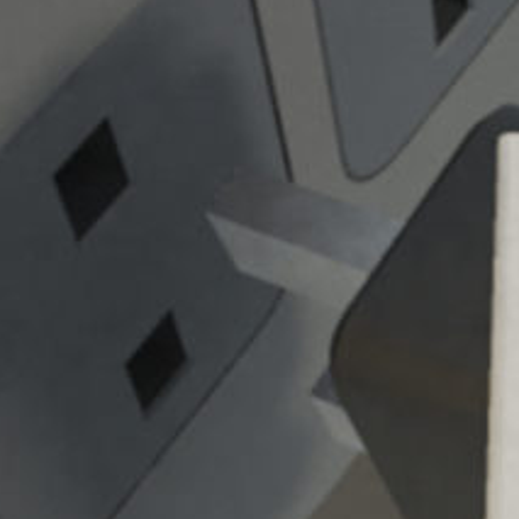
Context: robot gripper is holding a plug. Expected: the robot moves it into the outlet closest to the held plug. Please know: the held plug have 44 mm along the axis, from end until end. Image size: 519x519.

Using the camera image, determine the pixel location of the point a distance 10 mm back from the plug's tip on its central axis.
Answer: (406, 357)
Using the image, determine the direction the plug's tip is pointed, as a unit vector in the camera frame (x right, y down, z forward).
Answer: [-0.87, -0.28, 0.41]
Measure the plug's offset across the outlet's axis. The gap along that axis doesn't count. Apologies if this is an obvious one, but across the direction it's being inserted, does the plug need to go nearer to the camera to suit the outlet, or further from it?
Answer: nearer
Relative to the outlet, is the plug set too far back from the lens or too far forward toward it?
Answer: Too far back from the lens, 6.8 mm.
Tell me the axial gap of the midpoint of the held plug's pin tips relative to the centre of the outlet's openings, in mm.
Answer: 7.8
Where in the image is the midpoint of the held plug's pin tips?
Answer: (286, 310)
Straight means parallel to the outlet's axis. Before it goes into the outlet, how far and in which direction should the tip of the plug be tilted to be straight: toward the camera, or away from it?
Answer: 9° toward the camera
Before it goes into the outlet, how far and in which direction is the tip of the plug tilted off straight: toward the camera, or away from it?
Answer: 9° away from the camera
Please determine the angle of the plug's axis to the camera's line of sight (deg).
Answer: 58
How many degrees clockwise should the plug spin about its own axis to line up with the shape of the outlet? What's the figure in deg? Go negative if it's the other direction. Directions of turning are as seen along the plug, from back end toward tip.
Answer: 3
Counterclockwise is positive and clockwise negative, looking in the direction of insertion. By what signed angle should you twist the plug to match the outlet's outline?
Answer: -3°
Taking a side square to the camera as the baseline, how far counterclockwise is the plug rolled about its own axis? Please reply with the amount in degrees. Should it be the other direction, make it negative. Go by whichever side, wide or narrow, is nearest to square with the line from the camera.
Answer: -23
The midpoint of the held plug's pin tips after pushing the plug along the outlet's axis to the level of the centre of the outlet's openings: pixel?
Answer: (193, 262)
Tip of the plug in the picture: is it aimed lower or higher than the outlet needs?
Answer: lower
